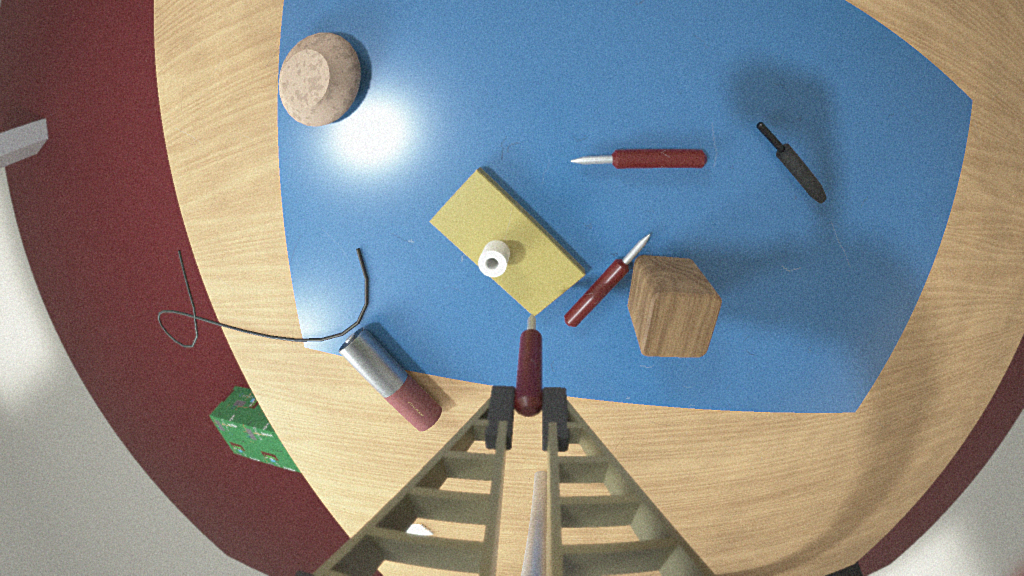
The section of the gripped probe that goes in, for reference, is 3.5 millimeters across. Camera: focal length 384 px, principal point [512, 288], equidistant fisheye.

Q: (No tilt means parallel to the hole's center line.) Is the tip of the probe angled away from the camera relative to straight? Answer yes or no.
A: yes
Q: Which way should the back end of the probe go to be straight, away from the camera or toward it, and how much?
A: Away from the camera, 3 degrees.
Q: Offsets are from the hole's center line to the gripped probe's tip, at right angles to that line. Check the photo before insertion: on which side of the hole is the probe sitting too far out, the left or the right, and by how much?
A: The right, 21.3 mm
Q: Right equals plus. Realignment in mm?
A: -21.3 mm
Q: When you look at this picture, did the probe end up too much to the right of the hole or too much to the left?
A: right
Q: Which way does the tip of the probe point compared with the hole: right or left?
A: Left
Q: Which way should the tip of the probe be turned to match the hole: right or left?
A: Right
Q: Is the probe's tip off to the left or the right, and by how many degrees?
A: The left, 2°
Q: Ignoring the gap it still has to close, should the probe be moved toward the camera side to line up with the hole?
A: Yes
